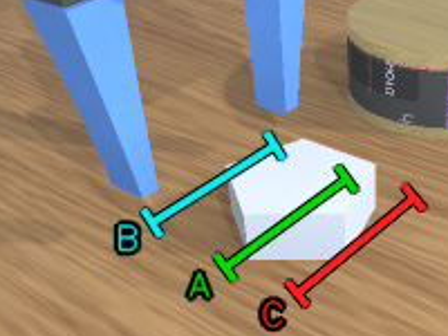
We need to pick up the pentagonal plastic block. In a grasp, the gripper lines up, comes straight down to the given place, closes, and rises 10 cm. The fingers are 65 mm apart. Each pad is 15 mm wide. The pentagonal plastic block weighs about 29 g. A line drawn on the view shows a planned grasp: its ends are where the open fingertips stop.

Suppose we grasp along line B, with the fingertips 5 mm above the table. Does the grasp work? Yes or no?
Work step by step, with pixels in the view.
Open fingertips: [152, 222] and [274, 145]
Way in: clear.
Between the pads: nothing. They close 4 mm to the side of it.
Answer: No
